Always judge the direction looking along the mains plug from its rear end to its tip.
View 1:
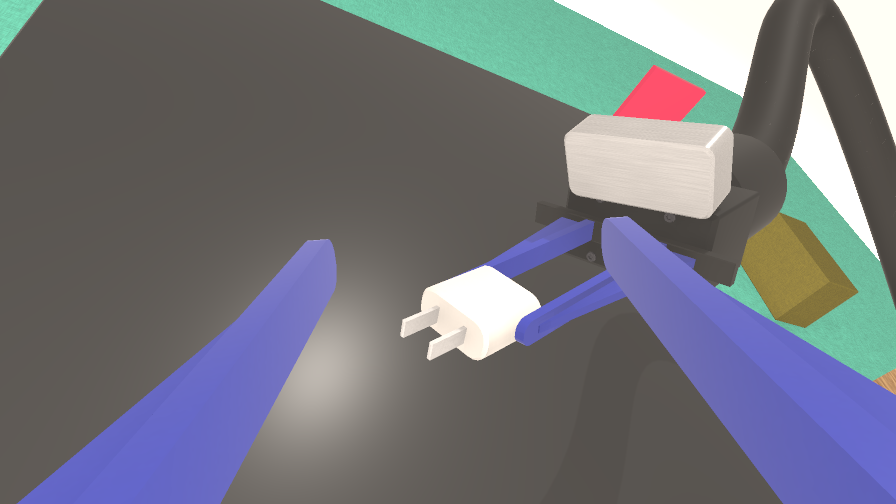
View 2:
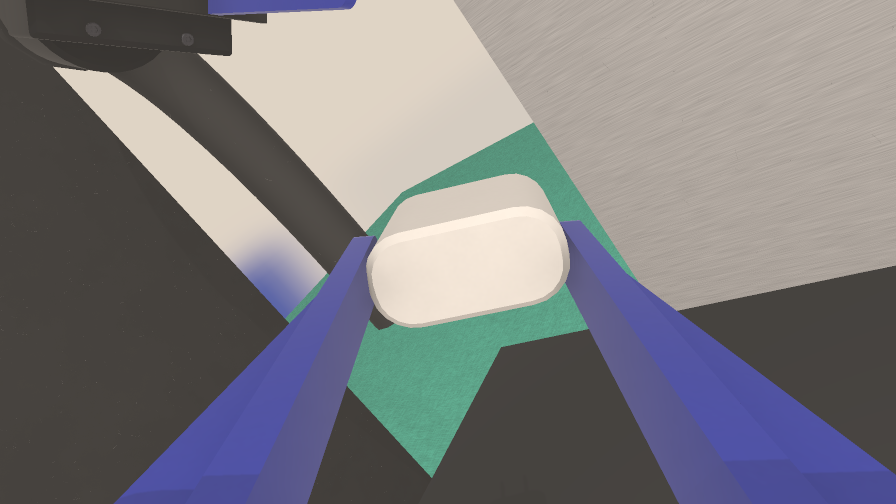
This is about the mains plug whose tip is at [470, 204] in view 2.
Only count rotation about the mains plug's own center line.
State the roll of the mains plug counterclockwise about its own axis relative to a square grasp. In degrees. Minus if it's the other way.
9.1
